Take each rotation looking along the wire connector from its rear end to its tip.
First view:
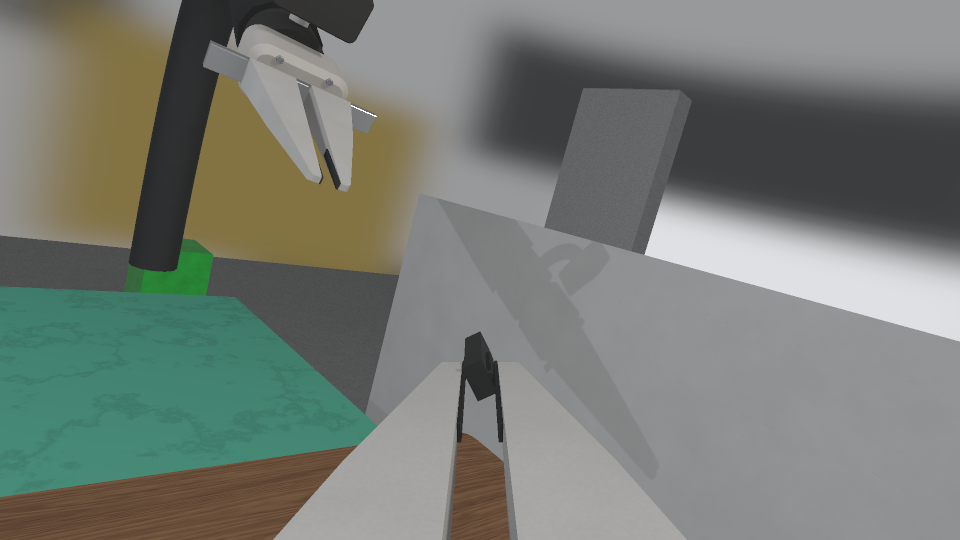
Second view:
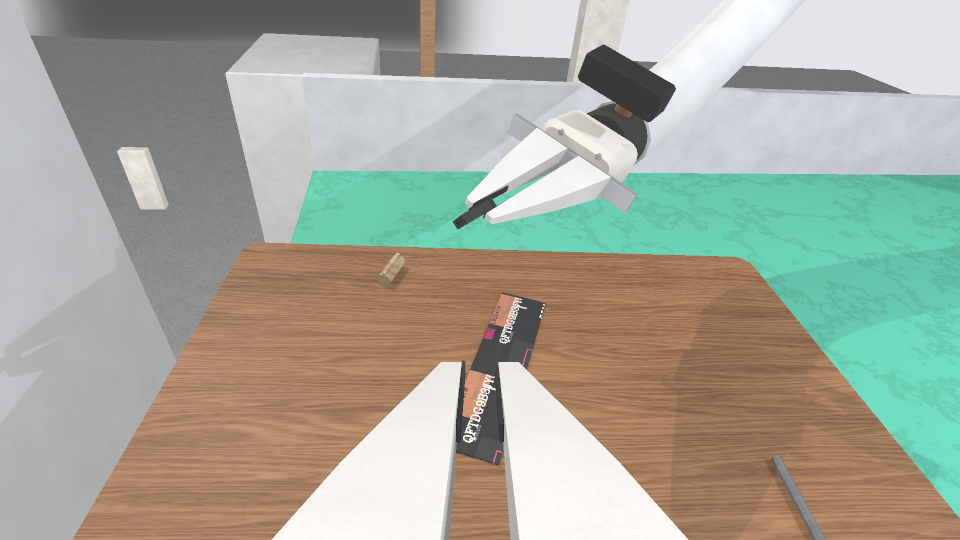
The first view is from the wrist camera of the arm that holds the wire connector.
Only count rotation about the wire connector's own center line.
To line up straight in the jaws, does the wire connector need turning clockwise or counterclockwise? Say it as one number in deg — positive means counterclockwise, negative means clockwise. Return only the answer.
-25
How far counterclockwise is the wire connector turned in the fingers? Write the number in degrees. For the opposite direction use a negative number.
+25
